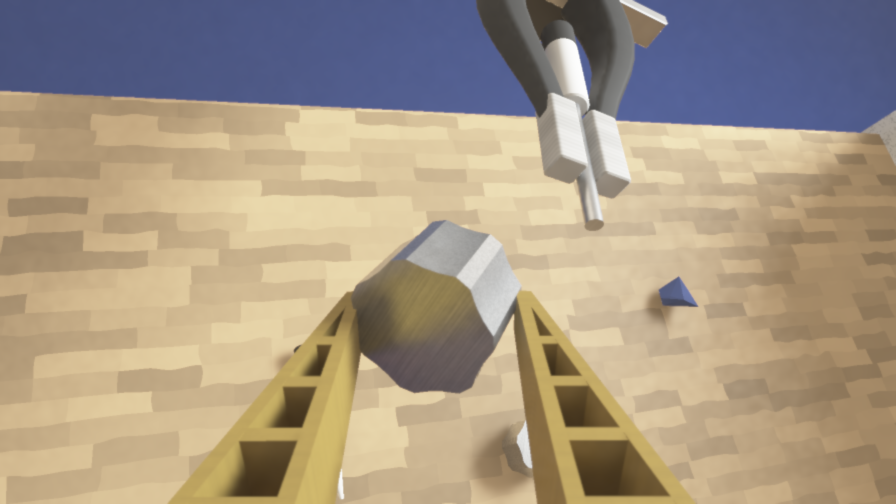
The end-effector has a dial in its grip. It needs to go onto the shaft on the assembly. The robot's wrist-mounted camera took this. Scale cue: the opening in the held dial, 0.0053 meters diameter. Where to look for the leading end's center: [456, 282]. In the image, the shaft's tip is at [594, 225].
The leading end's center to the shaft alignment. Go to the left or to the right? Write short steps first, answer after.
Leading end at [456, 282], shaft at [594, 225]
Gap along the axis ≈ 19.9 mm
Pushed straight on, it lands at [455, 219]
Its miss has a component of 137.4 px to the left
Scale that way ≈ 3.87 px/mm
Offset = 137.4 / 3.87 = 35.5 mm
Answer: Right
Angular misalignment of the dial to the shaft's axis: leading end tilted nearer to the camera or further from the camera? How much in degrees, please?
32° further
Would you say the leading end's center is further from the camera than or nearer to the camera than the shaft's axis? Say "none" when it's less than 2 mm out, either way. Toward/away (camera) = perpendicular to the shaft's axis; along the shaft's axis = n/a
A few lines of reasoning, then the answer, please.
Leading end at [456, 282], shaft at [594, 225]
Gap along the axis ≈ 19.9 mm
Pushed straight on, it lands at [455, 219]
Its miss has a component of 21.1 px nearer to the camera
Scale that way ≈ 2.43 px/mm
Offset = 21.1 / 2.43 = 8.7 mm
Answer: Nearer
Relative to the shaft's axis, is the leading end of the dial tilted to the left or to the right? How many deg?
15° right
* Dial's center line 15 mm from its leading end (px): [432, 312]
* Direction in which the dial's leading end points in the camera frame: [0.35, -0.39, 0.85]
